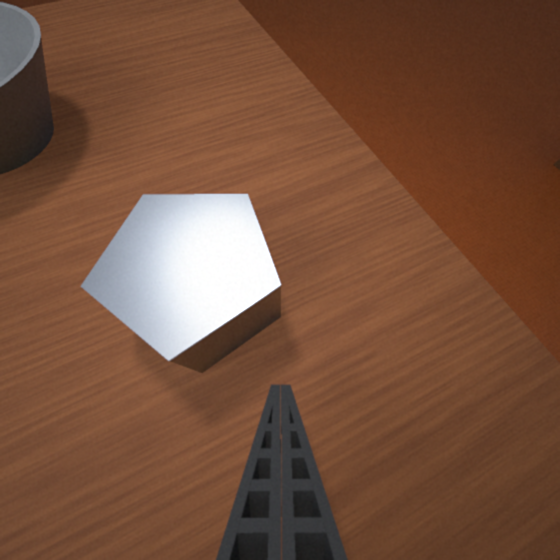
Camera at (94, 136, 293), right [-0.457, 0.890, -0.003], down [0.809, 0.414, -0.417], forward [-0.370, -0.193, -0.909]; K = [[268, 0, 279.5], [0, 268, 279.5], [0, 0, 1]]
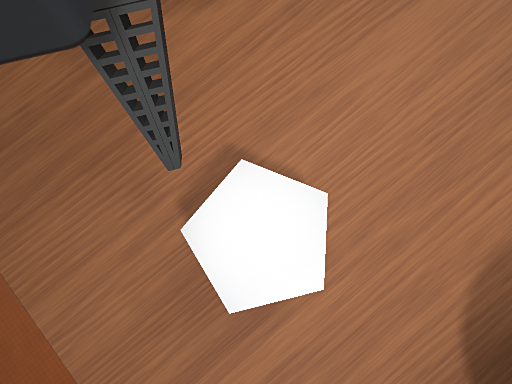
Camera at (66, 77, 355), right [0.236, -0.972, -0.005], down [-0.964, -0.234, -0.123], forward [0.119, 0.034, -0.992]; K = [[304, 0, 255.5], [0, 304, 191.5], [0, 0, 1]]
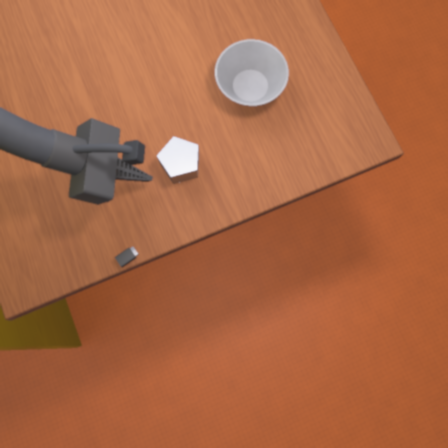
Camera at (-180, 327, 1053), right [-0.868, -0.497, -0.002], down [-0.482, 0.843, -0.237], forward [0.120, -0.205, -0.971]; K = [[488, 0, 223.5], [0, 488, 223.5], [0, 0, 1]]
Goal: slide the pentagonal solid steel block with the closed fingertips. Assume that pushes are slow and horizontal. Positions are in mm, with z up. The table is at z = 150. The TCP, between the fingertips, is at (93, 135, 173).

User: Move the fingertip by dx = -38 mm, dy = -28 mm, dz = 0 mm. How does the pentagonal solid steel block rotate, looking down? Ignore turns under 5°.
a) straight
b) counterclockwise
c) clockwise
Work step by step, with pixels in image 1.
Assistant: The push goes from (280, 399) to (263, 293).
In image 1, it goes mostly up.
The center of mass is at (199, 279).
The push's line passes right of the center of mass.
Pushing up, right of the center of mass, turns it counterclockwise.
Answer: b

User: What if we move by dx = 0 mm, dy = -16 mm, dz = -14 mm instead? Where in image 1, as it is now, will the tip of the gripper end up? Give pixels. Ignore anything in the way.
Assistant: (249, 382)

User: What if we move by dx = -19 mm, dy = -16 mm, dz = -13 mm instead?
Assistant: (269, 344)

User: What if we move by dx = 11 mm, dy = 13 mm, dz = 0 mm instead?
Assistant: (298, 444)
